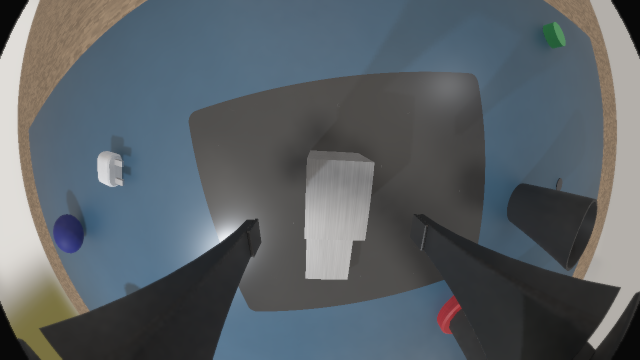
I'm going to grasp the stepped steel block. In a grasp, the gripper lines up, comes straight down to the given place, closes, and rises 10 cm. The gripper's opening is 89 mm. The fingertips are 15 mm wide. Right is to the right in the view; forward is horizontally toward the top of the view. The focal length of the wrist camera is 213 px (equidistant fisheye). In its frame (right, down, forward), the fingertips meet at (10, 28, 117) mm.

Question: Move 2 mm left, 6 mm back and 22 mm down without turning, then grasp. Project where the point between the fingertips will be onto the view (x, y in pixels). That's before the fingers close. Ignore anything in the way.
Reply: (331, 223)

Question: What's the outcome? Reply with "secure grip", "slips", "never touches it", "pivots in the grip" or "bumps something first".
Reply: secure grip
